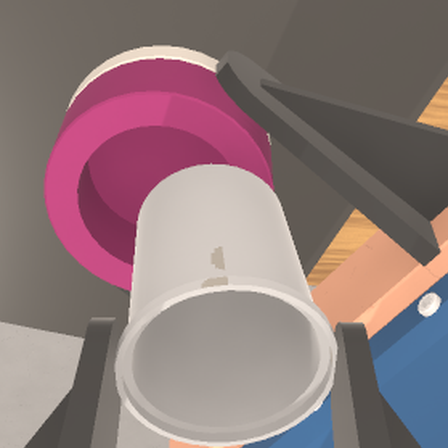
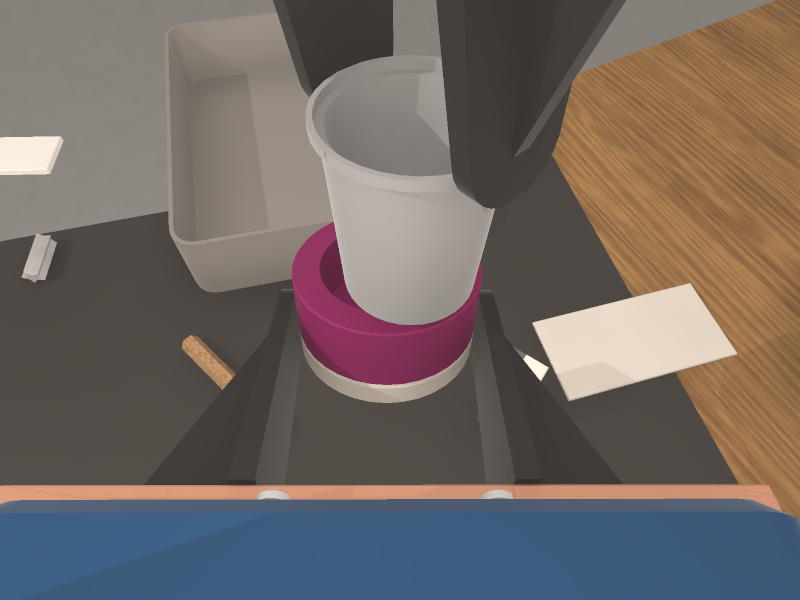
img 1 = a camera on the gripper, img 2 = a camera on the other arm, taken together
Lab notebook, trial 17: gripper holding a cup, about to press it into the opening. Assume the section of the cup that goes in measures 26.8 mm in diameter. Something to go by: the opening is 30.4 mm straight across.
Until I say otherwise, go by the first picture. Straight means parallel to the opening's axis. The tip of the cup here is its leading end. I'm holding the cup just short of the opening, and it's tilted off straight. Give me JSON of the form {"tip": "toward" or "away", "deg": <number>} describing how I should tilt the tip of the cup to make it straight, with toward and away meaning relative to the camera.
{"tip": "away", "deg": 4}
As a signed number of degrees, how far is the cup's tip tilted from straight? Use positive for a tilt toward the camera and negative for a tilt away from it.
+4°
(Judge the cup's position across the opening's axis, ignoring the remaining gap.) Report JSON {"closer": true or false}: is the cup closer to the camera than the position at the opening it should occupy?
{"closer": false}
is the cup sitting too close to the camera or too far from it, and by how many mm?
too far from the camera, 1.1 mm
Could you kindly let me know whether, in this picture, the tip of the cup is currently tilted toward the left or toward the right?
The tip is tilted toward the left.
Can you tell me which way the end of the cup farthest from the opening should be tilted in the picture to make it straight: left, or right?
Left
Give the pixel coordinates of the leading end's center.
(211, 227)
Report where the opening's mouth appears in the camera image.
(159, 202)
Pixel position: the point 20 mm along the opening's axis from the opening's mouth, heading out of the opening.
(151, 260)
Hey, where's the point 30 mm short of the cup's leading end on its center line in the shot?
(224, 338)
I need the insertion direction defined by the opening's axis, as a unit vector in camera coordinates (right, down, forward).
[-0.01, -0.61, 0.79]
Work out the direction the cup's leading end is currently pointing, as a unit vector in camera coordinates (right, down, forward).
[-0.10, -0.67, 0.74]
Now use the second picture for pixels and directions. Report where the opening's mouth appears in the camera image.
(387, 264)
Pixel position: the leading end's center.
(409, 272)
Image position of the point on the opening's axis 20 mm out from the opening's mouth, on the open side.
(387, 188)
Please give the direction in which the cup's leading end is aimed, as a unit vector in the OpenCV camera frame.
[-0.02, 0.63, 0.78]
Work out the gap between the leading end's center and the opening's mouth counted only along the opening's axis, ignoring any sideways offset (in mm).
5.4 mm
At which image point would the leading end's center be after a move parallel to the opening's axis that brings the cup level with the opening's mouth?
(408, 291)
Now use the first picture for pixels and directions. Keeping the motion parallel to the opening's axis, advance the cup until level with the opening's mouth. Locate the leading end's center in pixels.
(211, 213)
